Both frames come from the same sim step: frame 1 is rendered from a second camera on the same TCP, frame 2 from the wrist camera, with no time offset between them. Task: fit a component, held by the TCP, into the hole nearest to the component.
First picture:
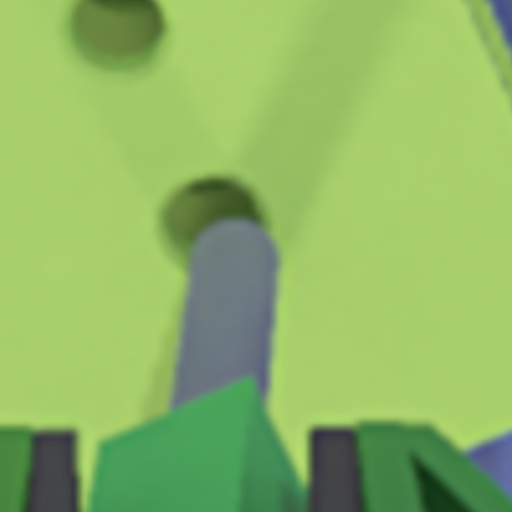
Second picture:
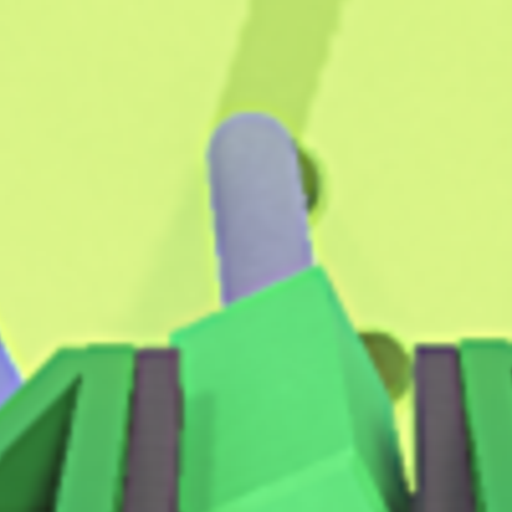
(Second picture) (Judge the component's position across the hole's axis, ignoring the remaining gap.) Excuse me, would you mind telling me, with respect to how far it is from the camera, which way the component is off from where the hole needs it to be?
Too near the camera
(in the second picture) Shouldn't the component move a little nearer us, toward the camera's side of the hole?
No
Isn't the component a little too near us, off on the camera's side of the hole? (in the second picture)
Yes
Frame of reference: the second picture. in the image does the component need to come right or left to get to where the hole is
right
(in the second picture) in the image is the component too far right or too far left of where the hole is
too far left
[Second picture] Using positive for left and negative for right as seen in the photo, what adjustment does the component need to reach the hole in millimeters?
-1.1 mm
